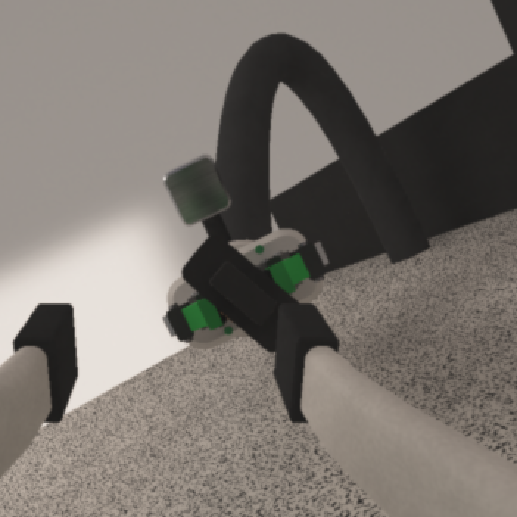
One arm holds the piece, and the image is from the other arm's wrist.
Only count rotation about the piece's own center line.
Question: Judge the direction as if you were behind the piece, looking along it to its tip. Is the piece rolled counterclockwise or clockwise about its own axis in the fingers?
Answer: Clockwise
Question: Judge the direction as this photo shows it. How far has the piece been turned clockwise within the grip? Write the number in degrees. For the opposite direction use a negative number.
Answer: -24
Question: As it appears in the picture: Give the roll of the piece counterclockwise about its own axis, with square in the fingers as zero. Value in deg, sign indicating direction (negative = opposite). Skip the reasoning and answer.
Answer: 24
